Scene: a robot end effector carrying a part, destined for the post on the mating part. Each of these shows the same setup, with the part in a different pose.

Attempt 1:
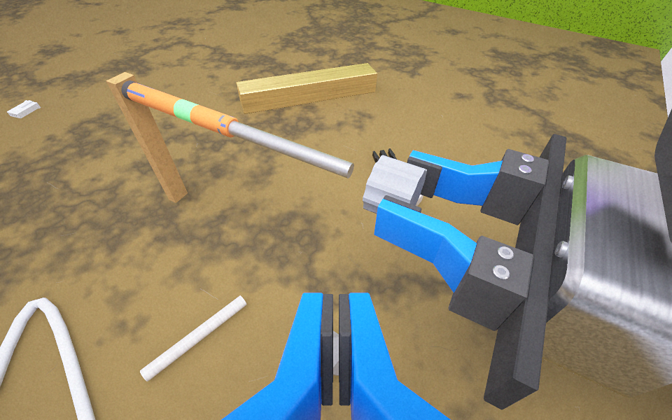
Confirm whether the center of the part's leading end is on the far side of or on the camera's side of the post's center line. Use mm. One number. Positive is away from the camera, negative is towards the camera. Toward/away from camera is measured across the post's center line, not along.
1.1
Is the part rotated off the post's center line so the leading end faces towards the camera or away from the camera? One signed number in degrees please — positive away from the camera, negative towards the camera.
2
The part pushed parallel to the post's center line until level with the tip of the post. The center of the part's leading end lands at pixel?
[350, 173]

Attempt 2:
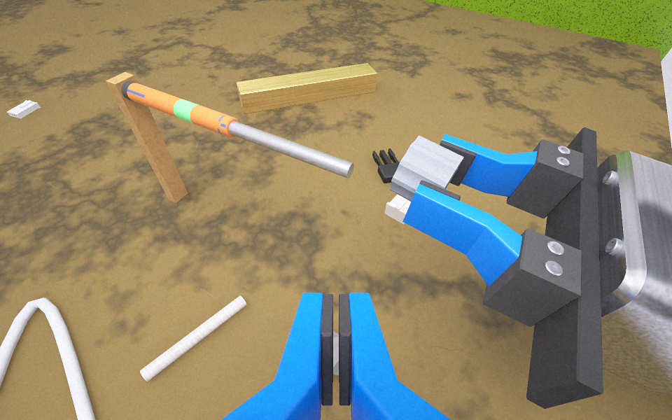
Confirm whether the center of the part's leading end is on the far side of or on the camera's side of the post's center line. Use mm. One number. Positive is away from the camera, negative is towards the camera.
-3.0
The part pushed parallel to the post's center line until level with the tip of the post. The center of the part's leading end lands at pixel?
[356, 147]

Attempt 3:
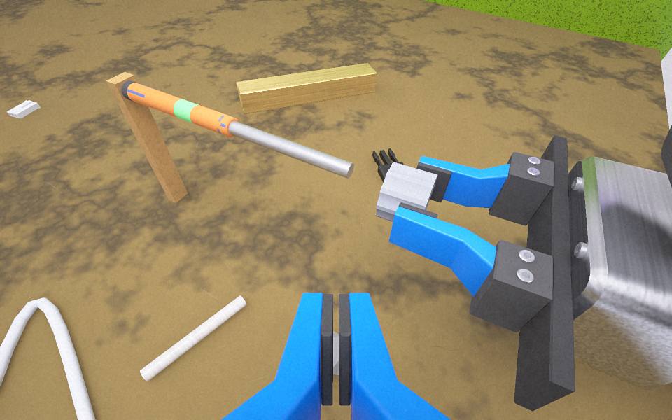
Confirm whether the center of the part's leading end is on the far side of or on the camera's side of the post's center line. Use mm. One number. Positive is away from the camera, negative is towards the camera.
2.9
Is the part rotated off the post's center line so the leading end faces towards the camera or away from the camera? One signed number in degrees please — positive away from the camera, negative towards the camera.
-1
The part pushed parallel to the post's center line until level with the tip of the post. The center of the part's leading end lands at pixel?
[350, 176]

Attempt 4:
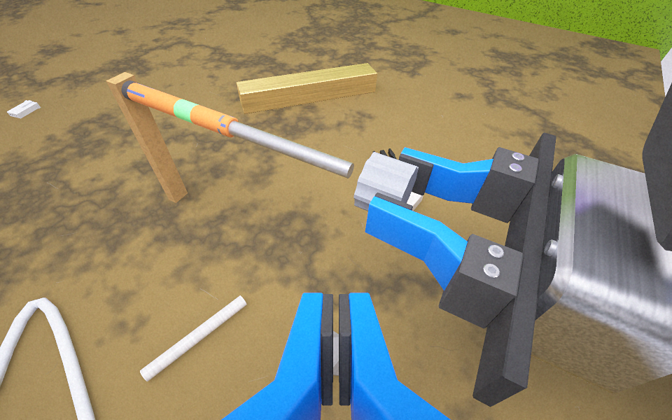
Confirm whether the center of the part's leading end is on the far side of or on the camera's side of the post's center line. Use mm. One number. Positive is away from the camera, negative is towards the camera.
-1.2
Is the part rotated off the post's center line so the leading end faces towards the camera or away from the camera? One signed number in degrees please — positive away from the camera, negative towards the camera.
0
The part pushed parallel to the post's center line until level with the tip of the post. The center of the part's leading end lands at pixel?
[348, 173]

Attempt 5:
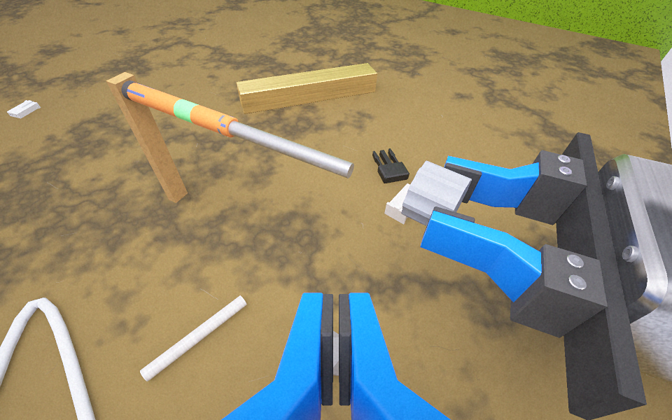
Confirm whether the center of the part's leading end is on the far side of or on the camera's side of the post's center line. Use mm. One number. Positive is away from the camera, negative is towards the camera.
2.9
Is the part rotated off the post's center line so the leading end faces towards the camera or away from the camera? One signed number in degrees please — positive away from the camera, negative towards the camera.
5
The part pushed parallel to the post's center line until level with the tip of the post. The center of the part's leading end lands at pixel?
[354, 166]

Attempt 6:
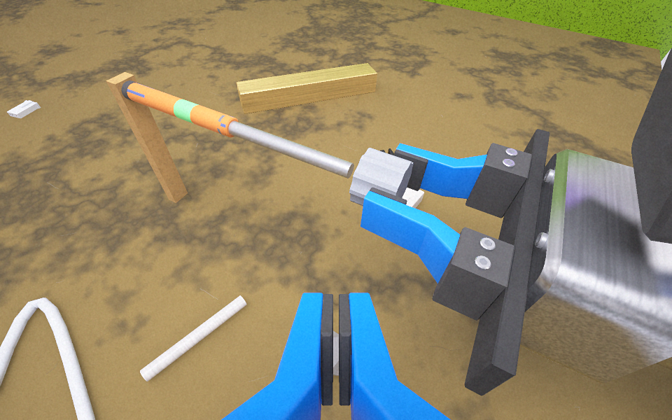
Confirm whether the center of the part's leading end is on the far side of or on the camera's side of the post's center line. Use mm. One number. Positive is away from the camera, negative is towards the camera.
0.0
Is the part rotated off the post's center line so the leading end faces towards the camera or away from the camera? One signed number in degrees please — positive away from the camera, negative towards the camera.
0
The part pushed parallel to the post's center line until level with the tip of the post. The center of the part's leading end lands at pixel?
[350, 170]

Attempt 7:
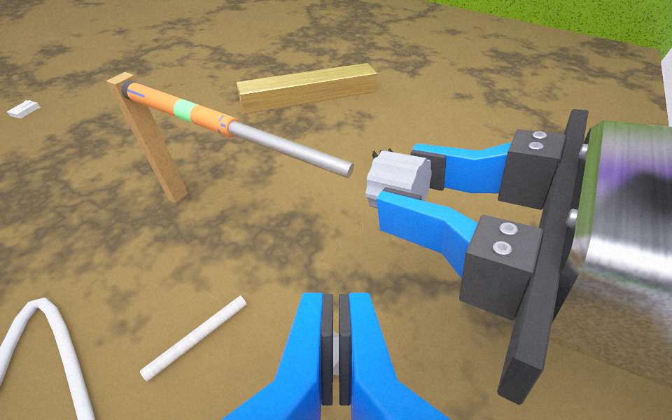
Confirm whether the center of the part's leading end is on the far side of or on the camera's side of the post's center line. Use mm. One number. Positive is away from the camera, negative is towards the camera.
0.9
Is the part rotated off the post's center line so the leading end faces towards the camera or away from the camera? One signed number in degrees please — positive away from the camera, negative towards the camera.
12
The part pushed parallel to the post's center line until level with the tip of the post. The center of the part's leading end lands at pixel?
[351, 169]

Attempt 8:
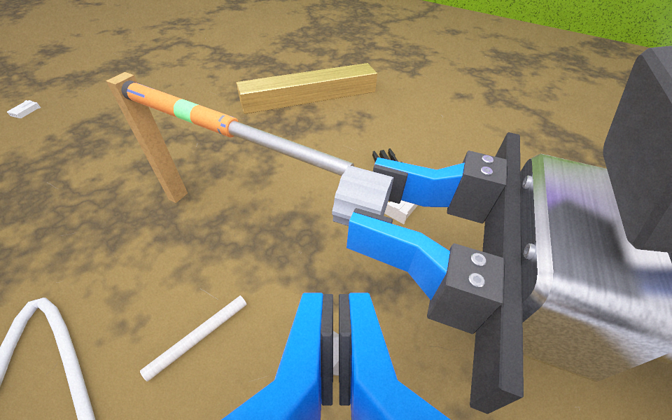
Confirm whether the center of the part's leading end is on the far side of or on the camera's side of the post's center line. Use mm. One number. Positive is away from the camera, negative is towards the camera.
-6.4
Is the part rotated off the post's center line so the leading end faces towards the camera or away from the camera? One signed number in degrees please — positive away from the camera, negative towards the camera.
-5
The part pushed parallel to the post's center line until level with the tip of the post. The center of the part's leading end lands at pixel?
[338, 191]
